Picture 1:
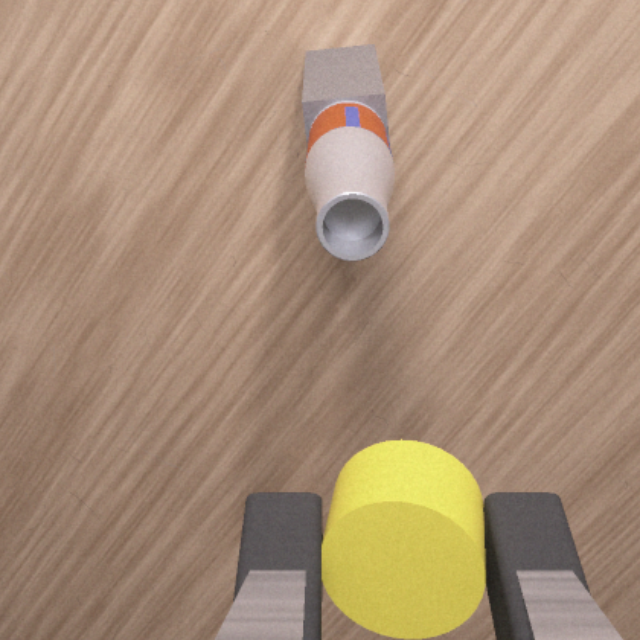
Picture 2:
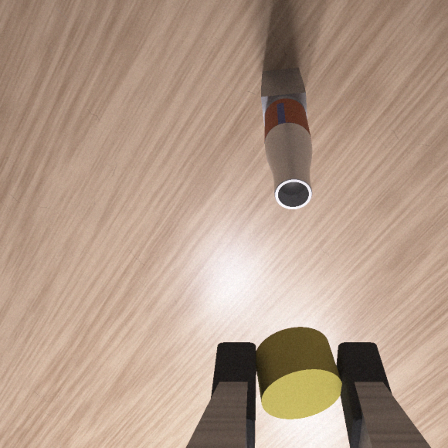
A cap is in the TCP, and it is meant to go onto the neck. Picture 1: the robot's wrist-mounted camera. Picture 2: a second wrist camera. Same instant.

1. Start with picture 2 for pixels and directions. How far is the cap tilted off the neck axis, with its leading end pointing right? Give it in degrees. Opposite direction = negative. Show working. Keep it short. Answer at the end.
Leading end at [291, 351]
10 mm back along its center line: [300, 385]
If it were straight, that would be at [294, 386]
The difference has a component of 5.9 px right
At about 3.91 px/mm, that's 5.9 / 3.91 = 1.5 mm
Its back end leans asin(1.5 / 10) = 9° that way, so its leading end points left
So: -9
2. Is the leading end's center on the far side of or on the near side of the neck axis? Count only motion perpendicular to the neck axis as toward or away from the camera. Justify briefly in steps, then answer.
Picture 2: leading end at [291, 351], neck at [293, 194]
Picture 1: leading end at [407, 503], neck at [352, 227]
Let g be the gap along the axis, d the offset away from picture 2's camera, and s the offset to the right in picture 2
s ≈ -5.1 mm
In picture 2 it looks 43.0 mm out along the axis: 0.59 g + 0.81 d + 0.02 s = 43.0
In picture 1 it looks 38.6 mm out along the axis: 0.35 g - 0.94 d + 0.04 s = 38.6
Solving: g = 85.8 mm, d = -9.3 mm
So: near side
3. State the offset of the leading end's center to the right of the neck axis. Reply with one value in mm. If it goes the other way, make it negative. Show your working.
Leading end at [291, 351], neck at [293, 194]
Gap along the axis ≈ 86.0 mm
Pushed straight on, it lands at [280, 178]
Its miss has a component of 11.2 px left
Scale that way ≈ 2.2 px/mm
Offset = 11.2 / 2.2 = 5.1 mm
So: -5.1
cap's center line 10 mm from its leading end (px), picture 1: [402, 557]
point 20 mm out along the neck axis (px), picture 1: [354, 260]
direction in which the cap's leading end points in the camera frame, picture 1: [0.15, -0.27, 0.95]
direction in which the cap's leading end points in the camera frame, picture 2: [-0.15, -0.50, 0.85]
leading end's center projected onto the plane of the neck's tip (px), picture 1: [377, 262]
